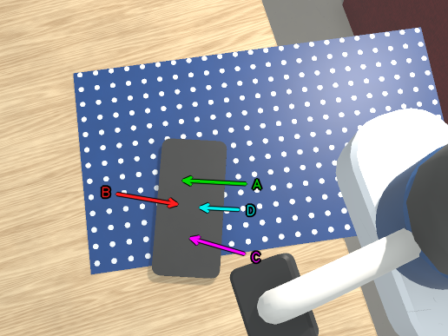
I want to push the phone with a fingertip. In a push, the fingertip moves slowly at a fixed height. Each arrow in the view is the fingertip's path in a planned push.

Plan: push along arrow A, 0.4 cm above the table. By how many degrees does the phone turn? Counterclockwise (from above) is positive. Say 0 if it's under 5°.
30
